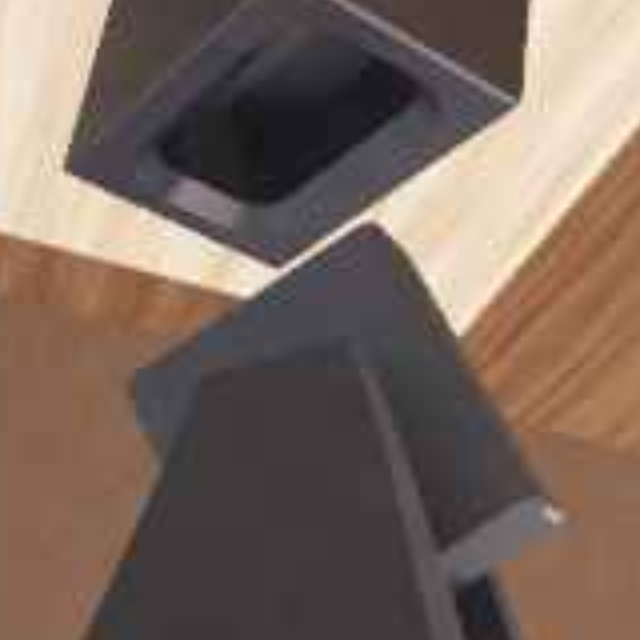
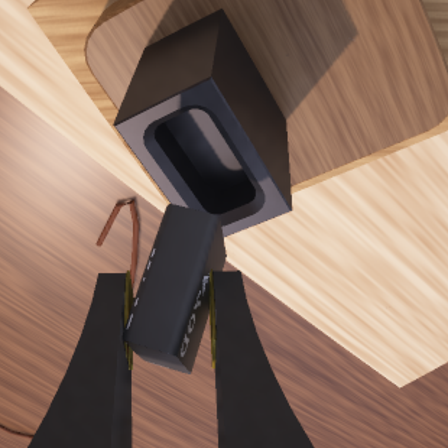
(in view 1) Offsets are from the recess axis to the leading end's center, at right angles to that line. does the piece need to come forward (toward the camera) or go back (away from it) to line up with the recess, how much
back, 1 mm

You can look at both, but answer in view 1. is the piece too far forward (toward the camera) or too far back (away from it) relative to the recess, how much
too far forward, 1 mm

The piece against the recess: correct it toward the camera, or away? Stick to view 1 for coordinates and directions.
away

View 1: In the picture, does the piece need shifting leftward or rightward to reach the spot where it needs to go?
It needs shifting leftward.

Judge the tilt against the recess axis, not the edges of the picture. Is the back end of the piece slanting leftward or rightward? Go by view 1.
It slants rightward.

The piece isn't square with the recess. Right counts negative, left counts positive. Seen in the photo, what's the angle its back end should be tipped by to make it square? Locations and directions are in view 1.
32°

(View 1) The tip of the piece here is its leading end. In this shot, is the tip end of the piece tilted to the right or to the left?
It's tilted to the left.

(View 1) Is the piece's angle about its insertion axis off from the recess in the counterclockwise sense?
No.

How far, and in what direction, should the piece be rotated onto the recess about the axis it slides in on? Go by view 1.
31 degrees counterclockwise

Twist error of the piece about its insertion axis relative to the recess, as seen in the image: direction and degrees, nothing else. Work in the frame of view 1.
clockwise 31°
